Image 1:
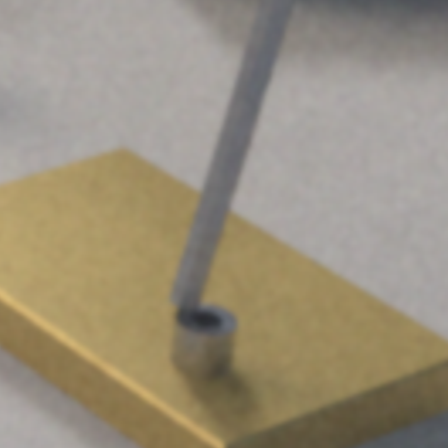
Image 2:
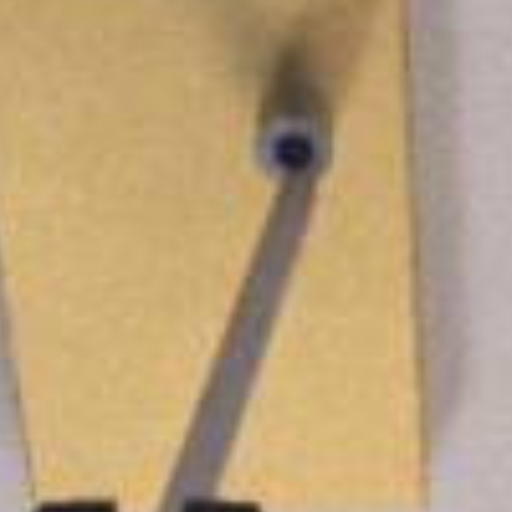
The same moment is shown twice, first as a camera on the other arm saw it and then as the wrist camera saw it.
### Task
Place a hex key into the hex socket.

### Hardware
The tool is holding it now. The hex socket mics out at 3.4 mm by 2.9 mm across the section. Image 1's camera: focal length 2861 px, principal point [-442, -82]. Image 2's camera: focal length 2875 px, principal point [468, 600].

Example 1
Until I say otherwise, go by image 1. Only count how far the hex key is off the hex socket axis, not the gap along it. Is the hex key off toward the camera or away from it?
away

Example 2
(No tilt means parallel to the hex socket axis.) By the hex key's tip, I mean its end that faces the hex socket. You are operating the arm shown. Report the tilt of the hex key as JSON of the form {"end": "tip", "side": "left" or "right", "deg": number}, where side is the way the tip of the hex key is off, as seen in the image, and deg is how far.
{"end": "tip", "side": "left", "deg": 8.7}

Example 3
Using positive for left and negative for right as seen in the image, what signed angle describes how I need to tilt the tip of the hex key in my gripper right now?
-8.7°

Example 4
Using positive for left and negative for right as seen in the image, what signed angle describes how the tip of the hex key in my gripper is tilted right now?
8.7°

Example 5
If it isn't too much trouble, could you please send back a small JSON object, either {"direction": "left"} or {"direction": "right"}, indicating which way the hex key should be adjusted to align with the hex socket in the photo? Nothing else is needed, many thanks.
{"direction": "right"}

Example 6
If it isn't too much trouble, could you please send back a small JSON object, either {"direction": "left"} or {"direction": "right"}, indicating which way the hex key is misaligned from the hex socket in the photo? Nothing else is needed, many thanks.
{"direction": "left"}
